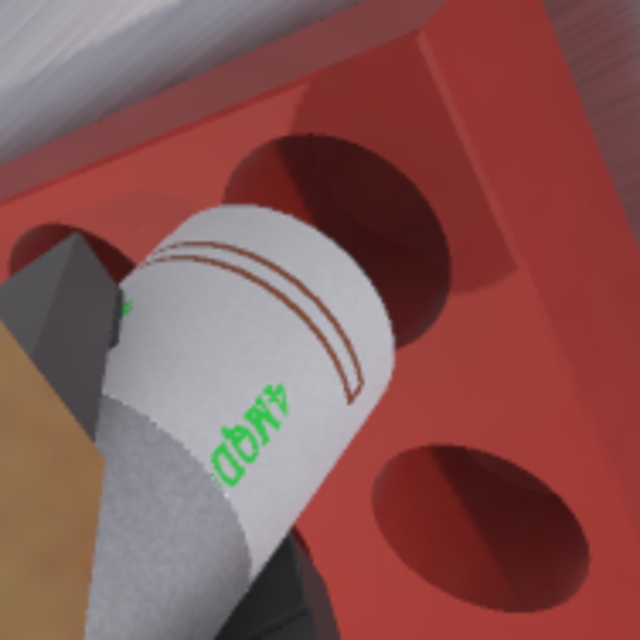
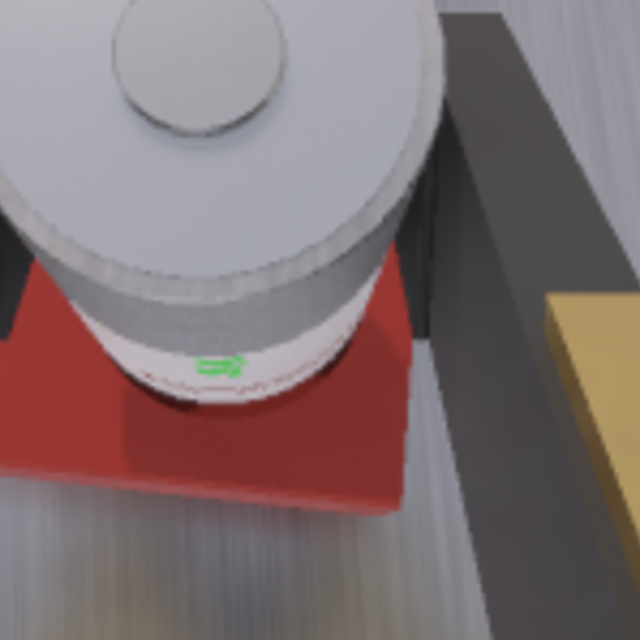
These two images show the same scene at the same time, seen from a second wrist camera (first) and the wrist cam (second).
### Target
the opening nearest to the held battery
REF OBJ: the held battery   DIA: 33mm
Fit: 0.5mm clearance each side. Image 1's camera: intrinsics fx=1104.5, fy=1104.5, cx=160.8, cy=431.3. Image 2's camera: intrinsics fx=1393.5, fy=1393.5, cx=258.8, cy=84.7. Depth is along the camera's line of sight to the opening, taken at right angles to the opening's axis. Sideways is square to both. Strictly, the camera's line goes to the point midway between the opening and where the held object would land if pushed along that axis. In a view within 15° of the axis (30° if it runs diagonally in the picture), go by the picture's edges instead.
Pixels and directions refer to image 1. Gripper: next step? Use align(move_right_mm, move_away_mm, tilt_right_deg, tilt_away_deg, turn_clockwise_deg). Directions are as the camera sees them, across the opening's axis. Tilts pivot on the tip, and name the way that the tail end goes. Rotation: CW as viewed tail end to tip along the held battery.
align(-0.1, 0.4, 0, 0, 0)
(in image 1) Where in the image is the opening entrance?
[330, 250]
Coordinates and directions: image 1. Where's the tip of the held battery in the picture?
[272, 320]
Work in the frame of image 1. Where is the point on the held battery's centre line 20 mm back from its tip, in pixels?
[190, 417]
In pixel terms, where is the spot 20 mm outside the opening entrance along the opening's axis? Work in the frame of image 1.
[259, 334]
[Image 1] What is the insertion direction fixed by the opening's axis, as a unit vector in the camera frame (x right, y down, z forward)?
[0.53, -0.61, 0.58]
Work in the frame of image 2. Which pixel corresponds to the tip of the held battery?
[223, 247]
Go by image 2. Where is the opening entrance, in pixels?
[226, 274]
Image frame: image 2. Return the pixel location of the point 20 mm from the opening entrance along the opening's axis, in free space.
[222, 238]
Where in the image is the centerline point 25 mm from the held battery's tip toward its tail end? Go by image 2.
[216, 190]
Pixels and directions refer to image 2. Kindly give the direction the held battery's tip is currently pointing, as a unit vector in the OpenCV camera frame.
[0.00, 0.32, 0.95]
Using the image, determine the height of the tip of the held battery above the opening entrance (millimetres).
17
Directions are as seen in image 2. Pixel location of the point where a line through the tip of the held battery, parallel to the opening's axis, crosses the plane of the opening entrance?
[226, 277]
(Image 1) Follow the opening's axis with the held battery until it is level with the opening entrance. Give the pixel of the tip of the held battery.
[332, 249]
